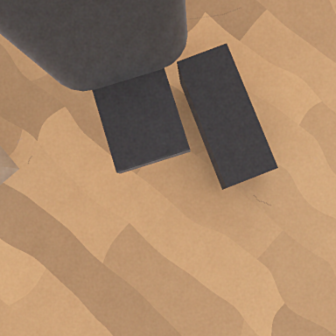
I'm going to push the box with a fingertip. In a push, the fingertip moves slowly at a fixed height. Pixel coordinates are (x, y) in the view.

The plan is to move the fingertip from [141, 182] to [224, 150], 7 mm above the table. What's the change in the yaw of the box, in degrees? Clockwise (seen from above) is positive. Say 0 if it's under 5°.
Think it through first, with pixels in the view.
In the view, it goes mostly right.
The center of mass is at [224, 121]. Projected to the push's height, it's at [223, 125].
The push's line passes below the center of mass.
Pushing right, below the center of mass, turns it counterclockwise.
Answer: -15
